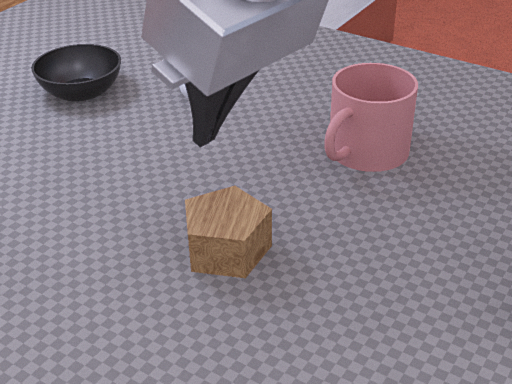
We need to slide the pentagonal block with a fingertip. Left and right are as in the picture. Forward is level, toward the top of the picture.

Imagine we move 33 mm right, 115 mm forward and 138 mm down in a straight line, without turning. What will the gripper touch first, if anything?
The pentagonal block
